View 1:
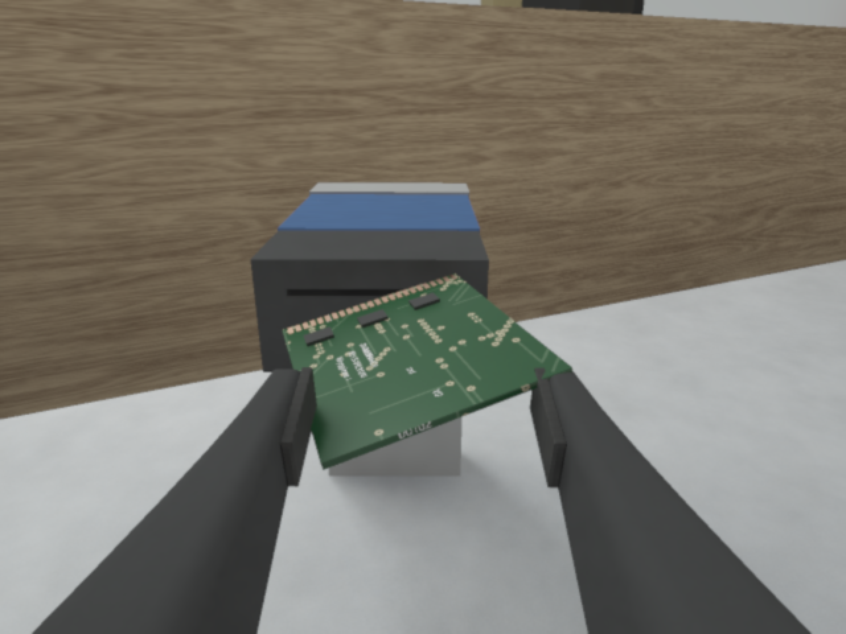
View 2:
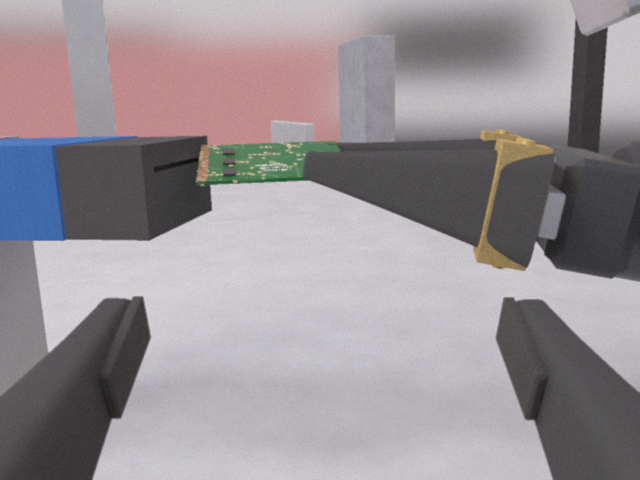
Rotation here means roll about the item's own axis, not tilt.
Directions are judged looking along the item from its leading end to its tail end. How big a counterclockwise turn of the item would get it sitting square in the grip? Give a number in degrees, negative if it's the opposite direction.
13
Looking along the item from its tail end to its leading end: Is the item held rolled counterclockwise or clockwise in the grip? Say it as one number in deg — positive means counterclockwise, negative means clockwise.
13
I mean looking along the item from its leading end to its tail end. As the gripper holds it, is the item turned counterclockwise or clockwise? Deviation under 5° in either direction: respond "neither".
Clockwise
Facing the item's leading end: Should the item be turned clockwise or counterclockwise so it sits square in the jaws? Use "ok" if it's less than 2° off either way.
Counterclockwise
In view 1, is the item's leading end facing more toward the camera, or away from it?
Away
